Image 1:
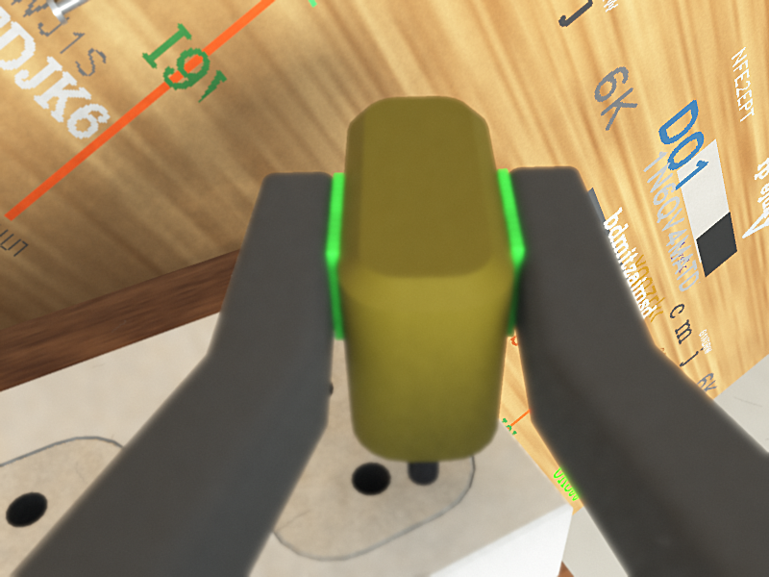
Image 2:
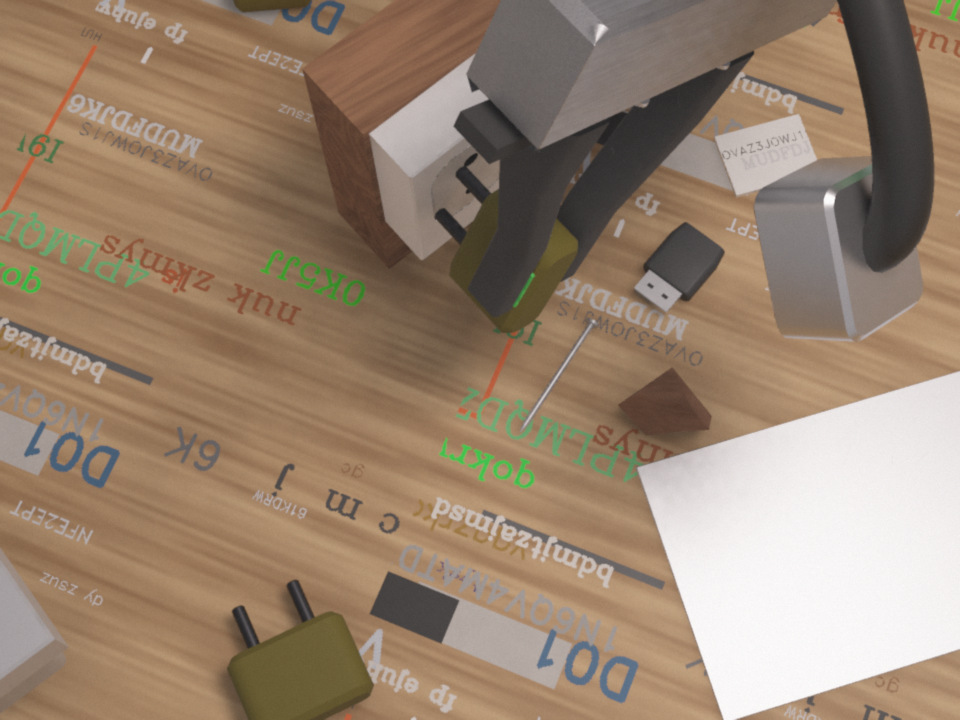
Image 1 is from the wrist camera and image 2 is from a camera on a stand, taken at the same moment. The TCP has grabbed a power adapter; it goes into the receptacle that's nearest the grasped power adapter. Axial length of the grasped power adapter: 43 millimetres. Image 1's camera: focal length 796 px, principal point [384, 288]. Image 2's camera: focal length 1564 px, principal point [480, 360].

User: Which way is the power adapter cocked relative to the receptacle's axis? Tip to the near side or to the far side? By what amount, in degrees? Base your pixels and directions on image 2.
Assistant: 0°

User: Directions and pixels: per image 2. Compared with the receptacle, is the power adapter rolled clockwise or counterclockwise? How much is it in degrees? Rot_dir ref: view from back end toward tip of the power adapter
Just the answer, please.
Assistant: 28° clockwise

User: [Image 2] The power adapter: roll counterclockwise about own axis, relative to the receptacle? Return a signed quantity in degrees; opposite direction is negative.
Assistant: -28

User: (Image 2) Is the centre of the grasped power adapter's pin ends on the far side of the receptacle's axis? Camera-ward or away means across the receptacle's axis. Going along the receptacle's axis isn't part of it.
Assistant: No

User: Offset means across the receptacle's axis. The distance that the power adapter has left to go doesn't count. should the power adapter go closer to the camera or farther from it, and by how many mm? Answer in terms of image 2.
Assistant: farther from the camera, 8 mm
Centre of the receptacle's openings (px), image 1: [341, 431]
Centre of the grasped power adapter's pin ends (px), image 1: [421, 420]
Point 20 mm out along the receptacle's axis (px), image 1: [332, 337]
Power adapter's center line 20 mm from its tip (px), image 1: [421, 323]
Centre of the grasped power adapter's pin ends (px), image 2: [449, 191]
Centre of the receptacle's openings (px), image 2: [471, 173]
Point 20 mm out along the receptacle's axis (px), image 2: [514, 219]
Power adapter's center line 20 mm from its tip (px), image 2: [492, 237]
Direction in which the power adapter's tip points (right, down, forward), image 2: [-0.65, -0.72, 0.26]
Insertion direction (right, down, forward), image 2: [-0.65, -0.72, 0.26]
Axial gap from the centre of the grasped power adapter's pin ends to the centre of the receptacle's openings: 2 mm
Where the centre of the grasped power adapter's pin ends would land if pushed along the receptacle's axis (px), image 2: [444, 186]
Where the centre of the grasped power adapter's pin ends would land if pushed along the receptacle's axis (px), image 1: [421, 429]
